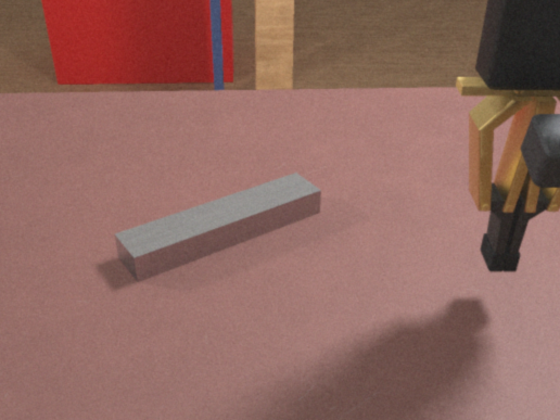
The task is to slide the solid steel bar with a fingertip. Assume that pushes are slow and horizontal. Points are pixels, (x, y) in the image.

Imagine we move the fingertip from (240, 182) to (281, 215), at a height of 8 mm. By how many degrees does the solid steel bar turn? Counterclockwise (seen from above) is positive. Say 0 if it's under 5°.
-27
